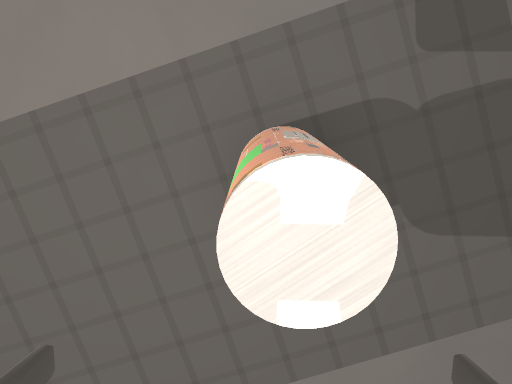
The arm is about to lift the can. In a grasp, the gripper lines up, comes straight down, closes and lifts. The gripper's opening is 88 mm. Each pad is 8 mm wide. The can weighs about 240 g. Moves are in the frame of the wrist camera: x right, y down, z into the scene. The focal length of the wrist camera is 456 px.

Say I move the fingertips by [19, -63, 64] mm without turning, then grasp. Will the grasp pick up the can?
No.

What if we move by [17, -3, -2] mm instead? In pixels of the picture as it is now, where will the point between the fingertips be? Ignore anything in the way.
[330, 352]

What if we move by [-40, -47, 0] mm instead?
[71, 150]

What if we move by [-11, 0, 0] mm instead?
[204, 362]

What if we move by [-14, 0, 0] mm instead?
[191, 362]

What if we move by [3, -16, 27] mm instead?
[265, 268]
